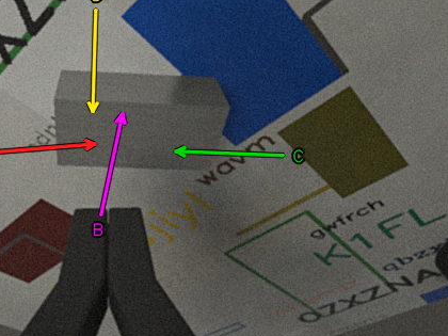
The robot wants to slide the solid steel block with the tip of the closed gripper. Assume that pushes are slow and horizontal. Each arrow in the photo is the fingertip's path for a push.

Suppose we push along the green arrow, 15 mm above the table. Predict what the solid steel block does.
It slides, and turns clockwise by about 10° (seen from above).
